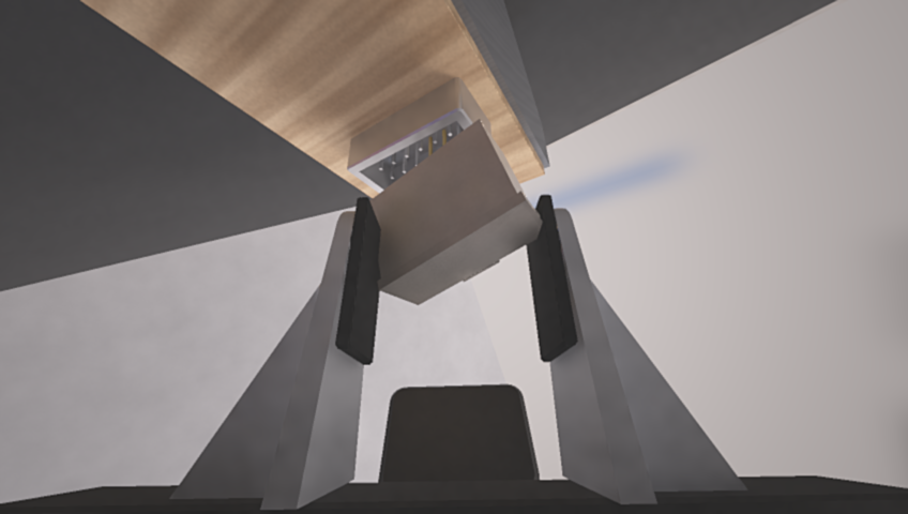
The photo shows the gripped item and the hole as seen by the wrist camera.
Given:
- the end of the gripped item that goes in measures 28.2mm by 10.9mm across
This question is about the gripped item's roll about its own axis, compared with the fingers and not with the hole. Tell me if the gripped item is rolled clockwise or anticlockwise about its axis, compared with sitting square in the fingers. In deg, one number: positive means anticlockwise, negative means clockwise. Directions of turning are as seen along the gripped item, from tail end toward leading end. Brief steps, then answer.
Across its leading end, its midline runs from [386, 212] to [491, 136]
Square in the fingers, that would run from [368, 189] to [498, 164]
So it's rolled about 33° anticlockwise
Final answer: +33

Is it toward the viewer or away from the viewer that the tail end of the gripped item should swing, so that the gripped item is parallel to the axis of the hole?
away

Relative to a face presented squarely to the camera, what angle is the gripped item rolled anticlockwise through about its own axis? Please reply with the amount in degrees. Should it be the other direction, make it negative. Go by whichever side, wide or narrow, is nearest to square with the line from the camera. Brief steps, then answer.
Across its leading end, its midline runs from [386, 212] to [491, 136]
Square to the camera, that would run from [372, 198] to [498, 155]
So it's rolled about 22° anticlockwise
Final answer: +22

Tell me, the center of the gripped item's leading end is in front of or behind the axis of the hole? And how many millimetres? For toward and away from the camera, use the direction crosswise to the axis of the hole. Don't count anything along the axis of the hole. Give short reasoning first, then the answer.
Leading end at [435, 176], hole at [418, 162]
Gap along the axis ≈ 10.4 mm
Pushed straight in, it lands at [435, 139]
Its miss has a component of 23.5 px toward the viewer
Scale that way ≈ 3.05 px/mm
Offset = 23.5 / 3.05 = 7.7 mm
Final answer: in front, 7.7 mm

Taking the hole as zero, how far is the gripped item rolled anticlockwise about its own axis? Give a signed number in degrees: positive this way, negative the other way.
0

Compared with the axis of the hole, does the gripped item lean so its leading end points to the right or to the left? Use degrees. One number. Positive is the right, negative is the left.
-12

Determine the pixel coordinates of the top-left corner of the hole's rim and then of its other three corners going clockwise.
[358, 171], [456, 120], [482, 153], [390, 194]

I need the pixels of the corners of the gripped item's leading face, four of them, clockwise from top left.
[368, 200], [478, 117], [503, 152], [401, 222]

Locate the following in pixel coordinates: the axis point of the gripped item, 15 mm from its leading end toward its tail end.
[453, 230]

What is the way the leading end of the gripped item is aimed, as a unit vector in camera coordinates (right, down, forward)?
[-0.26, -0.81, 0.53]

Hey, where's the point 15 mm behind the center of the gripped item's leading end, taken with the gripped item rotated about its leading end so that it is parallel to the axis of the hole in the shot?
[436, 239]
